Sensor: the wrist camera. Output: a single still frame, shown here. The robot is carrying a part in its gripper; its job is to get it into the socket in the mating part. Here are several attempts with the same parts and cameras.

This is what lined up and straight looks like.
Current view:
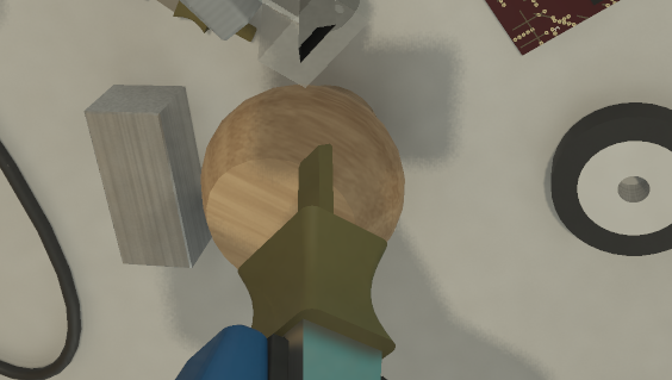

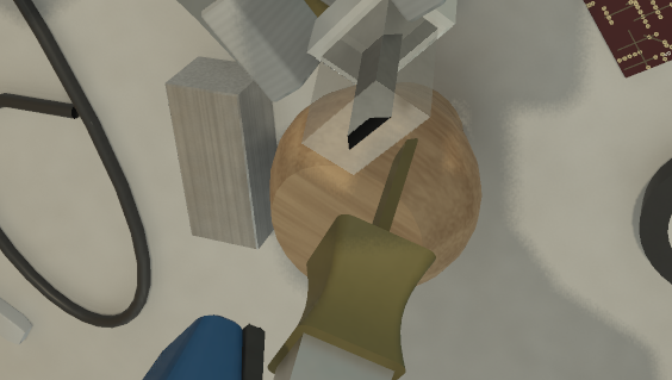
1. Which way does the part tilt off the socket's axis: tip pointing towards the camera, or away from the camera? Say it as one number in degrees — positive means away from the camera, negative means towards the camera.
-5

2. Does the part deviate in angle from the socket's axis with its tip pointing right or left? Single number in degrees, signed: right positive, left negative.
9

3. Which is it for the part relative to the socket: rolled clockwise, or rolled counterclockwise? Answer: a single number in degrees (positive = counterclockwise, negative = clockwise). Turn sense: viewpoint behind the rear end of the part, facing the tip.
18

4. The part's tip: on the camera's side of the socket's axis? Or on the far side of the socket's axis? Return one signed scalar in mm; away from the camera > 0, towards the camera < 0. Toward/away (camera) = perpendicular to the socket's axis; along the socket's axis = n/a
-2.2

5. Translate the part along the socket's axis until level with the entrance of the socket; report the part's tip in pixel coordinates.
(407, 122)

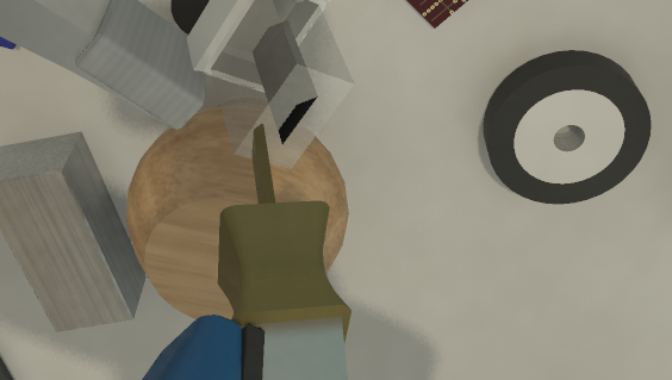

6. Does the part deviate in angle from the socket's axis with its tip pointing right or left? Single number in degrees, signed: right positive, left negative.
6

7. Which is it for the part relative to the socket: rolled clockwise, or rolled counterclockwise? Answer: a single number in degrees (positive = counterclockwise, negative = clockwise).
27

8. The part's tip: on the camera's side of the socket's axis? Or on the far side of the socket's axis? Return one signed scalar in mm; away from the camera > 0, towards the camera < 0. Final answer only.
-1.5

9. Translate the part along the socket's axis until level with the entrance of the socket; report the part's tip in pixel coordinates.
(251, 122)

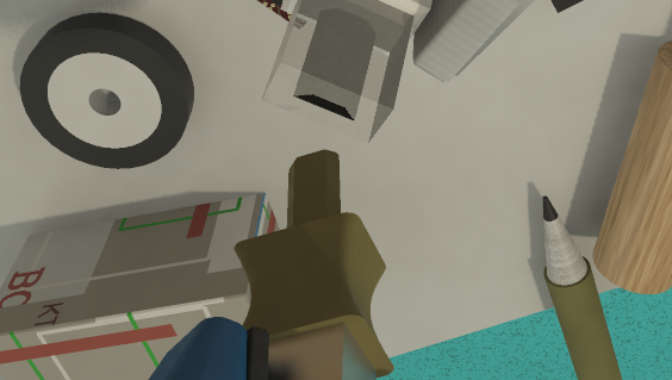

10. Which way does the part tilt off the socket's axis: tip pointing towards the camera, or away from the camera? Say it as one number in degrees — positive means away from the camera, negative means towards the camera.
12

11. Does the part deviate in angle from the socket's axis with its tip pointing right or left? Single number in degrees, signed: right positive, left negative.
-11

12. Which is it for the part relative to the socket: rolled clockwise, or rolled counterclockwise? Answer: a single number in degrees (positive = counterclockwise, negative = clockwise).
43

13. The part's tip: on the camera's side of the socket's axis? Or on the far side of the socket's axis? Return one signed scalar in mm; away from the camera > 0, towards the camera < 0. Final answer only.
0.1

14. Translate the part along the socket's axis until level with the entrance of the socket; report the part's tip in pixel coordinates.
(326, 105)

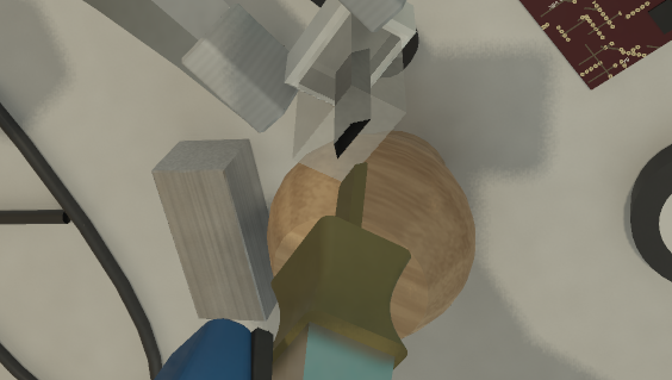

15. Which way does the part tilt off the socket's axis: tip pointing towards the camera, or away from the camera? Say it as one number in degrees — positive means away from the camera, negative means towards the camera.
3

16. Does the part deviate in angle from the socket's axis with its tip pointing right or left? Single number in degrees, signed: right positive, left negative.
5

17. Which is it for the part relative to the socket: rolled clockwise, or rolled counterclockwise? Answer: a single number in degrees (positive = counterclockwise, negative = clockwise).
3

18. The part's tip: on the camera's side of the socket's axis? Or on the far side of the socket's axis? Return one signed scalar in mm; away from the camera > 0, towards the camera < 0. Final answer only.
-1.5

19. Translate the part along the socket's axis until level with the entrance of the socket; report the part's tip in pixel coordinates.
(351, 127)

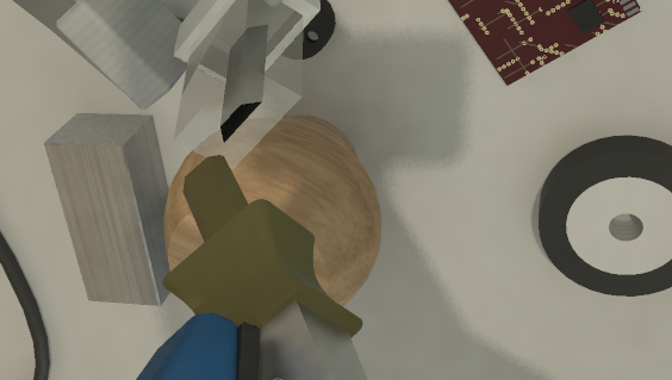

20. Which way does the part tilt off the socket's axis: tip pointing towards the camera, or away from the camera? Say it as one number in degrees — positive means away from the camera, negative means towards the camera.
7

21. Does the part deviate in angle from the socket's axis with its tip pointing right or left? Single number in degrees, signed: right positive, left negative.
-21

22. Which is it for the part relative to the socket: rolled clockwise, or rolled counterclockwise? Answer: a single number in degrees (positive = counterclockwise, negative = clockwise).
-18

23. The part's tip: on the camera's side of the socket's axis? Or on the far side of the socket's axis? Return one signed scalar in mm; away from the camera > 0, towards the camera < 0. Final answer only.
3.4

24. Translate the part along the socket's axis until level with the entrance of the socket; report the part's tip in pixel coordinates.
(203, 137)

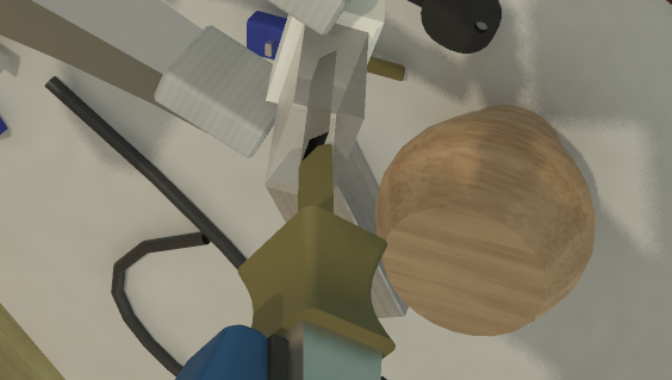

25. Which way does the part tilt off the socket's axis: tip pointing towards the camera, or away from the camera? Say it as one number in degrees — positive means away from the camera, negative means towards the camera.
1

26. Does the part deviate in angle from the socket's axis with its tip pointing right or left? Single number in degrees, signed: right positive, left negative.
-4

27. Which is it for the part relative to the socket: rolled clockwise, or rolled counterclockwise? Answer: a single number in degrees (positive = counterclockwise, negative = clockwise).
-21

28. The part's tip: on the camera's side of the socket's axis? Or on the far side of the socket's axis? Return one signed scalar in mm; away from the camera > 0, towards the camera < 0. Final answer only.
0.0

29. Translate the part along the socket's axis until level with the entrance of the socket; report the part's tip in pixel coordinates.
(312, 154)

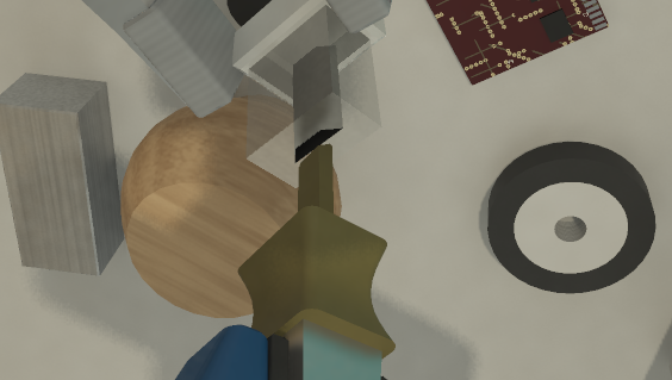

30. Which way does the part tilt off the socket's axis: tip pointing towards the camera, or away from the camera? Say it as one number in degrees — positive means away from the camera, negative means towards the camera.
3

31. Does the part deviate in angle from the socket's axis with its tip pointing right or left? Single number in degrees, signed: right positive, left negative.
2

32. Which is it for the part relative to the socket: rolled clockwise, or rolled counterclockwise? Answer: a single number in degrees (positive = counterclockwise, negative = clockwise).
8

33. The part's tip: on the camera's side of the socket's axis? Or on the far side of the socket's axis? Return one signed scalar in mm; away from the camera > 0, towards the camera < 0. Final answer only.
-0.1

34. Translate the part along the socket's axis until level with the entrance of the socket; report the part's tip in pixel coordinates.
(311, 142)
